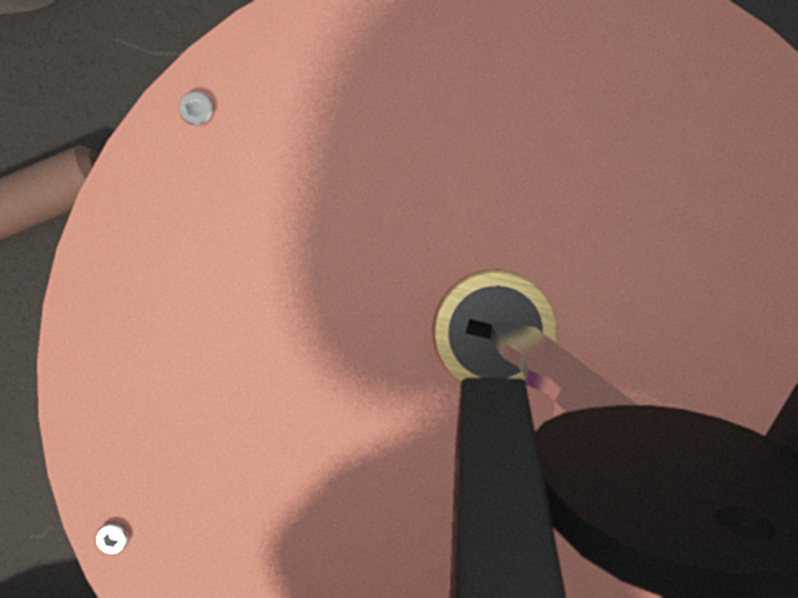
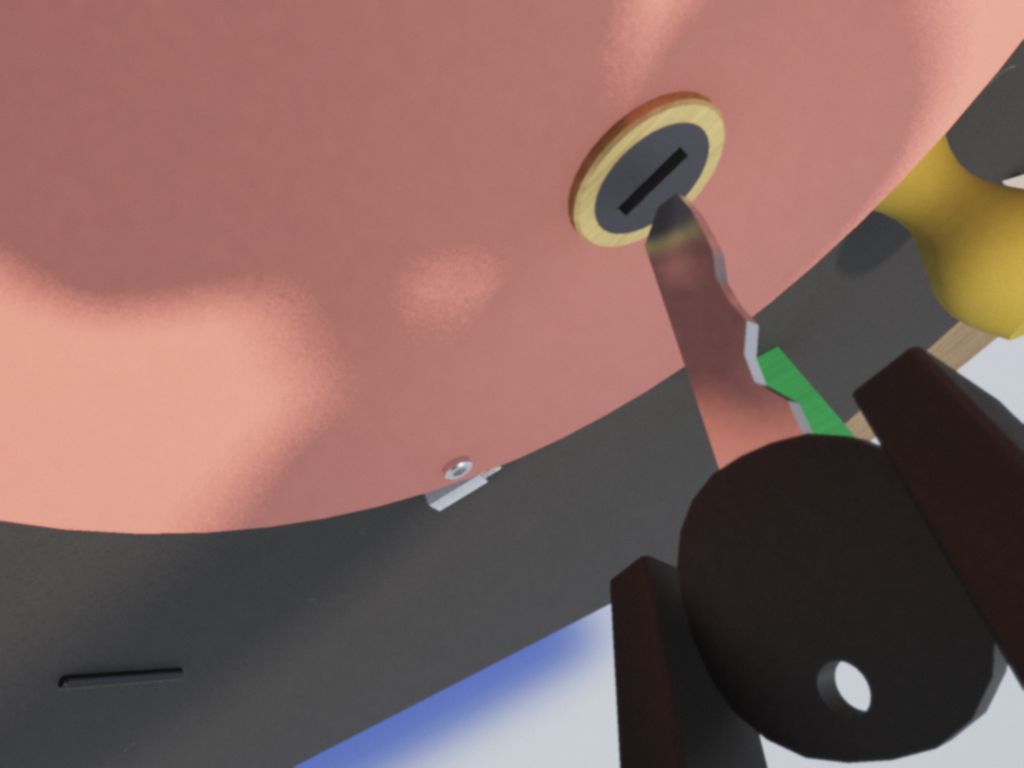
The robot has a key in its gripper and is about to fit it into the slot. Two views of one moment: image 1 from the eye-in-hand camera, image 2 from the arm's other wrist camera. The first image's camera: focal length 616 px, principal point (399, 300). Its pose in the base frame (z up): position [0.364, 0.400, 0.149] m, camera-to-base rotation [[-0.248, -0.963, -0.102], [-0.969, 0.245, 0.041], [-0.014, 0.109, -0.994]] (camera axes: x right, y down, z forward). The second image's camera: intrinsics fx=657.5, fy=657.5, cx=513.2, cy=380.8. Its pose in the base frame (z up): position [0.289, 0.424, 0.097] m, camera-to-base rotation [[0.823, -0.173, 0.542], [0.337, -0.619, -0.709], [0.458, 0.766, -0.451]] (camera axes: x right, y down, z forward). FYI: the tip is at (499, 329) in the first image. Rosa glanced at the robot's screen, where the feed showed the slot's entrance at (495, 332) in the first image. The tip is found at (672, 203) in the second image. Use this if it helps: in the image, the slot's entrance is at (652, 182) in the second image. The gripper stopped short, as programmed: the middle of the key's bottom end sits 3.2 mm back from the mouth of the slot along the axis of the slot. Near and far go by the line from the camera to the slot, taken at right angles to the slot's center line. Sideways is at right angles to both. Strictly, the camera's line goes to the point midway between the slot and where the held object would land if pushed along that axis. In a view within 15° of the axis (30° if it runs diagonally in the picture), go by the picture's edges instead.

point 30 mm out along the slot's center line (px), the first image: (534, 377)
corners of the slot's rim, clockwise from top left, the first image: (468, 318), (526, 332), (522, 347), (465, 333)
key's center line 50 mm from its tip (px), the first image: (750, 548)
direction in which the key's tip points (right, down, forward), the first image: [-0.22, -0.28, 0.93]
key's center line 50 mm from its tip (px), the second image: (856, 698)
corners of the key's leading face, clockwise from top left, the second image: (657, 207), (676, 192), (688, 198), (669, 213)
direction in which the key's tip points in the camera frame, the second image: [-0.18, -0.89, 0.43]
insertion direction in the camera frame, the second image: [-0.46, -0.77, 0.45]
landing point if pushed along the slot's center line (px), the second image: (656, 184)
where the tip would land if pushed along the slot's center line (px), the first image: (496, 325)
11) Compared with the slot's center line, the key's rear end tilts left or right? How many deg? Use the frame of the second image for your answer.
left, 16 degrees
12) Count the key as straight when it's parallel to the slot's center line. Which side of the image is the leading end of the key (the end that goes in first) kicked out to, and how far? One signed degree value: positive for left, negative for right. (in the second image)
-16°
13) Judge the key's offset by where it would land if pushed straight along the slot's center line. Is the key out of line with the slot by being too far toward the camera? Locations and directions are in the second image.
No
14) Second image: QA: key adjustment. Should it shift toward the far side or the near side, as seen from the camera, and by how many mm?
Near side, 1 mm
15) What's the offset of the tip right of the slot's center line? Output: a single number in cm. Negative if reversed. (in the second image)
0.0
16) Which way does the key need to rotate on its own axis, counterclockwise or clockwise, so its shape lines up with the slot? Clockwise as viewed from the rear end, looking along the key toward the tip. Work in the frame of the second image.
clockwise
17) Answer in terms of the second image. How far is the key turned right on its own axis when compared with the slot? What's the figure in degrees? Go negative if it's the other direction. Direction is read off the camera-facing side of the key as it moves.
-13
